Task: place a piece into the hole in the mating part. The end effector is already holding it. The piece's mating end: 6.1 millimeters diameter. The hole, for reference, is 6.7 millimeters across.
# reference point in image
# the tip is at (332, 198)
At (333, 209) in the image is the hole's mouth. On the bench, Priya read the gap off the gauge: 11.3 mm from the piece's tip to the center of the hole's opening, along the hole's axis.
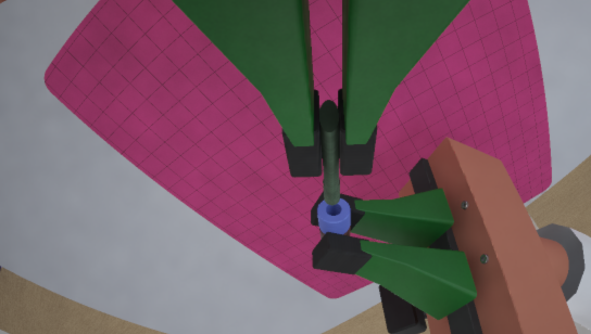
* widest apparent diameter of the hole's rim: 16 px
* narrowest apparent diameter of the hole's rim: 13 px
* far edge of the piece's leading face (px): (331, 191)
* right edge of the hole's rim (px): (341, 208)
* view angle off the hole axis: 38°
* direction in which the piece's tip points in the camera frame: [0.00, 0.56, 0.83]
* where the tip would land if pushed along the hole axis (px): (333, 216)
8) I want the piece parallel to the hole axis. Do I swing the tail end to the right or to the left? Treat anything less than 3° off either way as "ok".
ok
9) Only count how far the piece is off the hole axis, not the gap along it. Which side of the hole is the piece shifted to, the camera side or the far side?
The camera side, 4 mm.
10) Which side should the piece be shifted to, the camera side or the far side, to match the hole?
The far side, 4 mm.
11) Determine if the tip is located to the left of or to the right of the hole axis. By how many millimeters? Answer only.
0 mm
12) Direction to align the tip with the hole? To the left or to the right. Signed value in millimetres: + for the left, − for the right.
0
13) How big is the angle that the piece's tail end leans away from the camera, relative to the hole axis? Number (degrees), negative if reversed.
-9
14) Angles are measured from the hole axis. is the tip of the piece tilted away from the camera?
yes
